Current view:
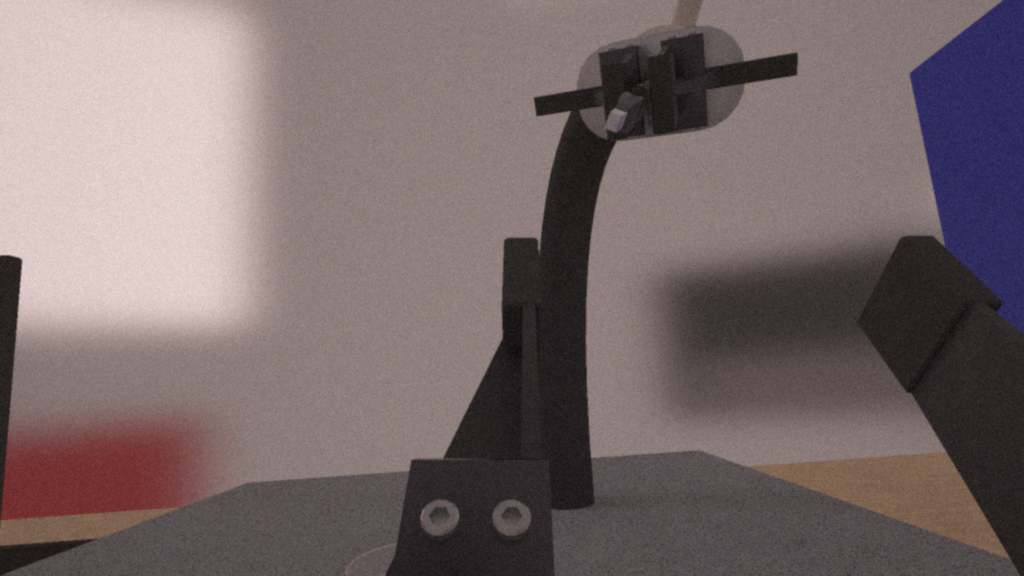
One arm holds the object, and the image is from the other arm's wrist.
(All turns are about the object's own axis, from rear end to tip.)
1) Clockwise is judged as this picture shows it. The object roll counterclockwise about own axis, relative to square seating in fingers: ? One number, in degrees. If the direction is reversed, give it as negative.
-27
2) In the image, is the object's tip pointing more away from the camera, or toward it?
Toward
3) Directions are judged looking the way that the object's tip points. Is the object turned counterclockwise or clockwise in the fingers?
Counterclockwise
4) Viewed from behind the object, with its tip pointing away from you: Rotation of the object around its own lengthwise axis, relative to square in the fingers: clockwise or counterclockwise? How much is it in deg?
Counterclockwise, 27°
